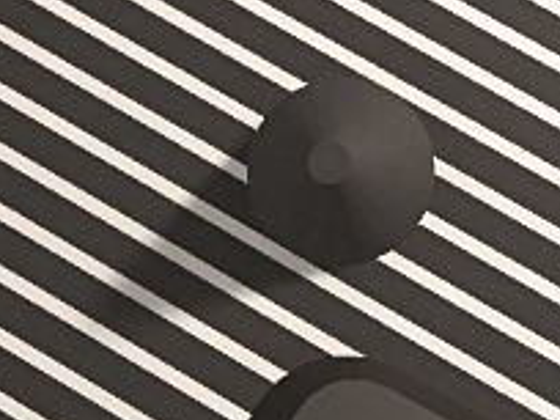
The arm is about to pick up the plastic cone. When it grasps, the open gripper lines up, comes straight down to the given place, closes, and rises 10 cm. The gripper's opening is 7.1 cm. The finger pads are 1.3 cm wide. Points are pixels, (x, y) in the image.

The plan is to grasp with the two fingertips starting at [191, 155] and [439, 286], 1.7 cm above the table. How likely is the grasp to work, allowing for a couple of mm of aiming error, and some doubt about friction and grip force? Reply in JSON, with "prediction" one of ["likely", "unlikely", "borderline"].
{"prediction": "borderline"}
